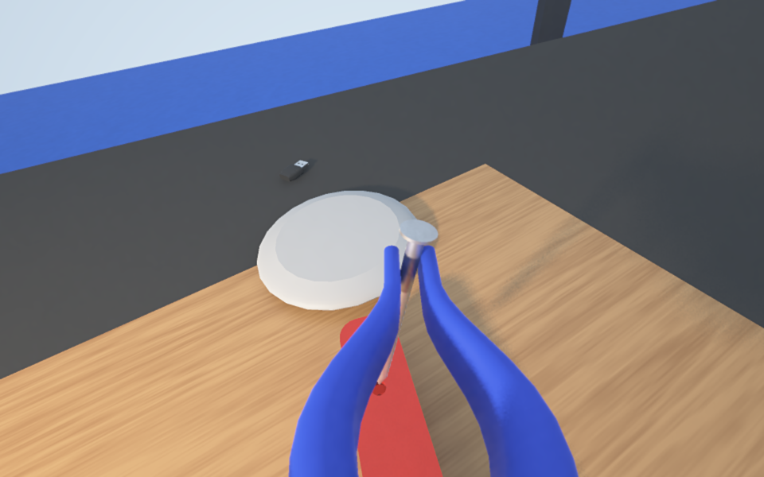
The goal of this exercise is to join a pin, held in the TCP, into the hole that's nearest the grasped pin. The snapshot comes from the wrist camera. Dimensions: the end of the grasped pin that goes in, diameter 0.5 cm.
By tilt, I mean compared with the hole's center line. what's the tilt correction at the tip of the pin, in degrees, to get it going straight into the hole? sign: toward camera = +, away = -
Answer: -4°
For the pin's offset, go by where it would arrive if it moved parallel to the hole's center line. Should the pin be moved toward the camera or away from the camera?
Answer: away from the camera
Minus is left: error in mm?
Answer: 0.8 mm
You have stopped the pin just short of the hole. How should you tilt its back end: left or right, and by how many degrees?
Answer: Left, 16°
